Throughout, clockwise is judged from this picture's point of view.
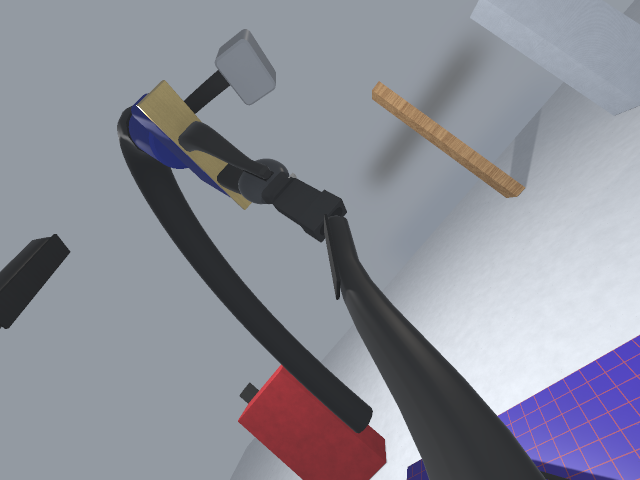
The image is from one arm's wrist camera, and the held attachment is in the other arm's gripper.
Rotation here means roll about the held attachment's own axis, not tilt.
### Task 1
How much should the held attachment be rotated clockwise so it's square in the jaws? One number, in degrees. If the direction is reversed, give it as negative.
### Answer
-0.9
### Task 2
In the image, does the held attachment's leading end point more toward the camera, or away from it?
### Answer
Toward
